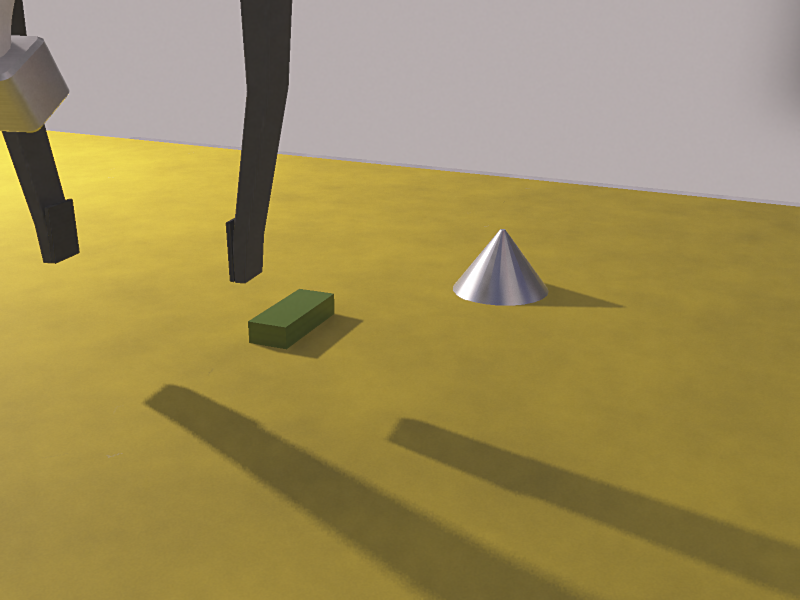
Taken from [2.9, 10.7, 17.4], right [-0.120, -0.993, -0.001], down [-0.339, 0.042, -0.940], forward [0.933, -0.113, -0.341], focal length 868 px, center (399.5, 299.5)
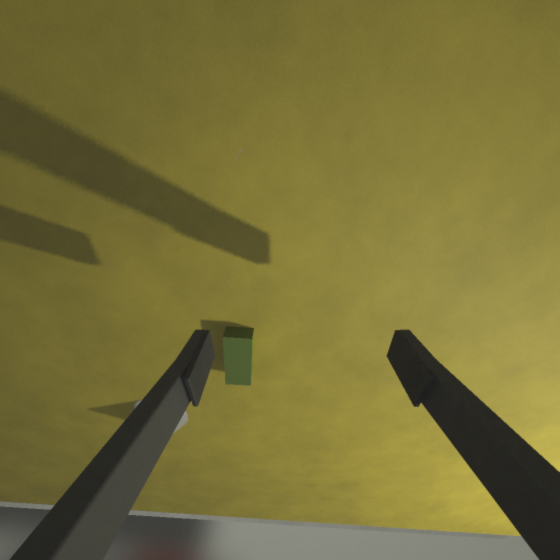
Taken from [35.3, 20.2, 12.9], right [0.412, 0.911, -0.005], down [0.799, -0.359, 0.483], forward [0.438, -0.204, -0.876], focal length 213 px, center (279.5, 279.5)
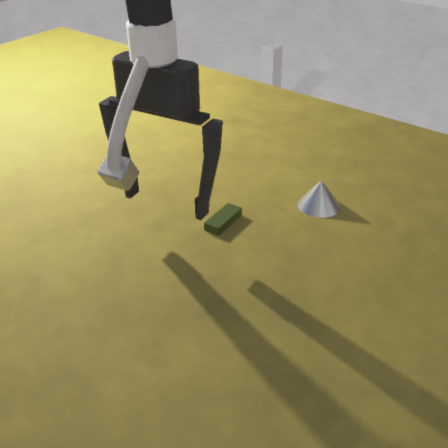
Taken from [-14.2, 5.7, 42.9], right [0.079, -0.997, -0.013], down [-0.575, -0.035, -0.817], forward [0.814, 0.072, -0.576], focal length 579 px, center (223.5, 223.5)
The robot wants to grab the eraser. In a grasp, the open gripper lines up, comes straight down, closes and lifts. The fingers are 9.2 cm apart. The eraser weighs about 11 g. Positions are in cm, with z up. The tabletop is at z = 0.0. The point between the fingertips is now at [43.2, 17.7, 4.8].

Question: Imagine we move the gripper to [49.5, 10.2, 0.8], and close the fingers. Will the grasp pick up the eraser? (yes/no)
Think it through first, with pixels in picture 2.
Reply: Open fingertips: [193, 382] and [297, 382]
Their height above the table: 0.8 cm
Way in: clear.
The fingers overlap it by 0.4 cm from their tips.
Width at the pads: 2.1 cm
Once gripped, the pads press on it head-on.
Weight: about 11 g
Center of mass: [239, 357], 2.5 cm horizontally from the middle of where it's gripped
The pads can hold that.
Answer: yes
